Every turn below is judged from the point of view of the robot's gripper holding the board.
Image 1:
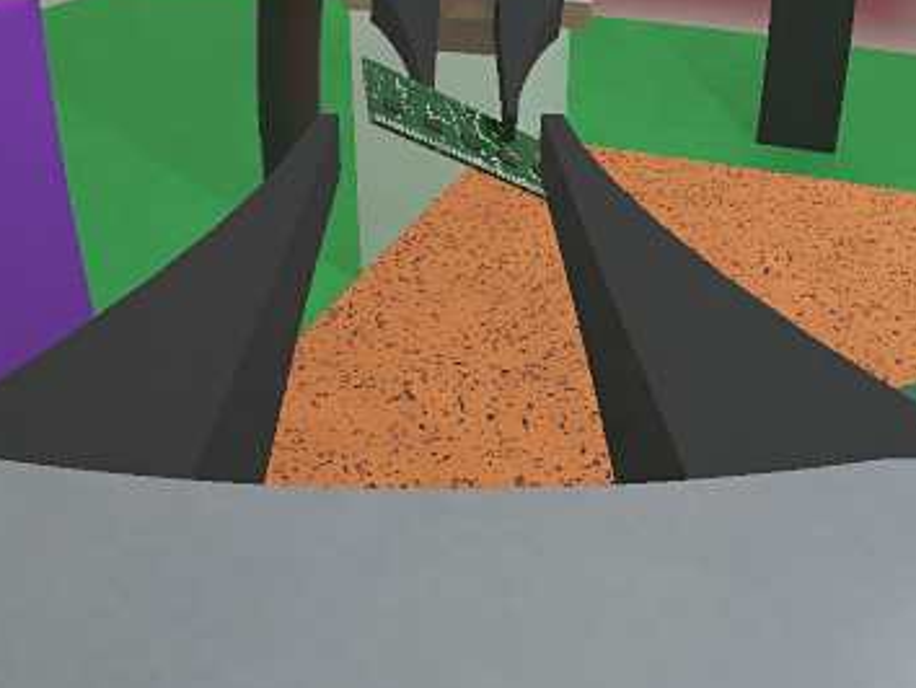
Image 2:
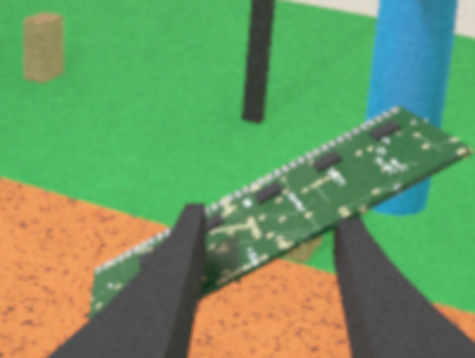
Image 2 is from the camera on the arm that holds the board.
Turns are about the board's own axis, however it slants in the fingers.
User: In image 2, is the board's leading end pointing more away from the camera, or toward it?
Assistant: Away
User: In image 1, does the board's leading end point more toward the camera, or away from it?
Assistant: Toward
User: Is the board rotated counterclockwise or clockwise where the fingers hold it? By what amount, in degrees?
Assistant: Counterclockwise, 27°
